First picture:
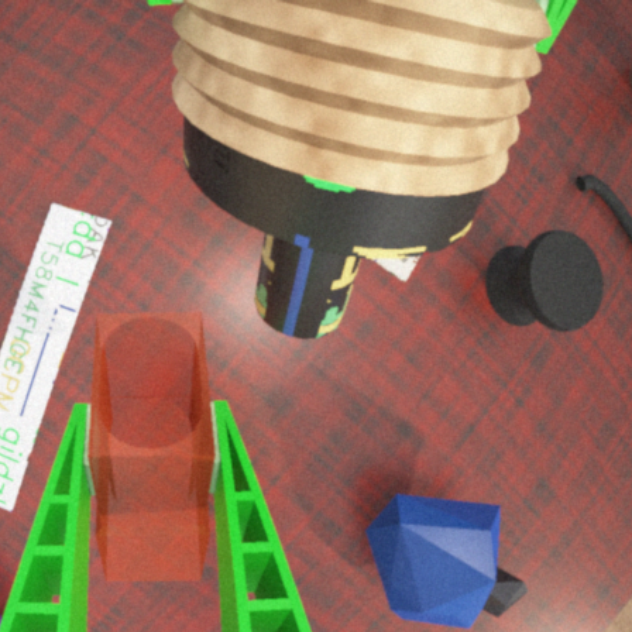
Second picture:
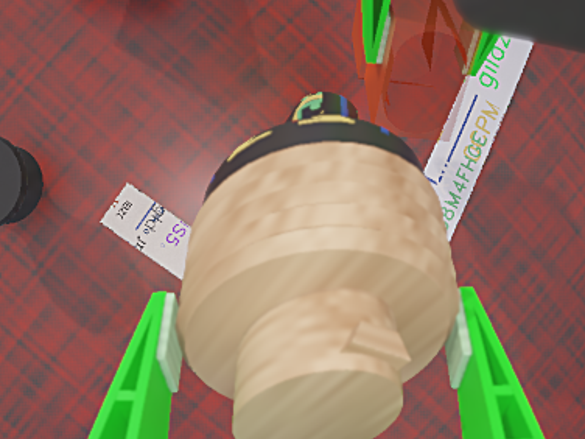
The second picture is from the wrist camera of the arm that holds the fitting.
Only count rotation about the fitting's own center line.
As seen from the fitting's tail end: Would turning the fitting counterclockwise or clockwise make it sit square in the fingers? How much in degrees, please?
counterclockwise, 31°

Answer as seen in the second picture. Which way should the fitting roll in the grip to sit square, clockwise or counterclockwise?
counterclockwise

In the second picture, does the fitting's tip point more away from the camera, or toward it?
away

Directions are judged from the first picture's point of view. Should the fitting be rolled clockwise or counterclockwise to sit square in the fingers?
counterclockwise
